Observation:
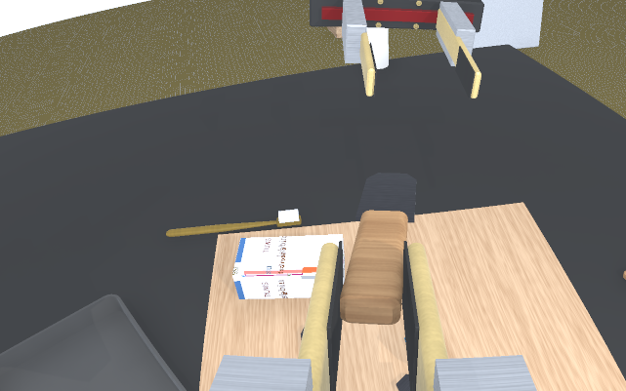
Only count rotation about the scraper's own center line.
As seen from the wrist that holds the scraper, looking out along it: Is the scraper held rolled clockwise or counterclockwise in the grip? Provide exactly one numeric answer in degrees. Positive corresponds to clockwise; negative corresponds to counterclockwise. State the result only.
-1
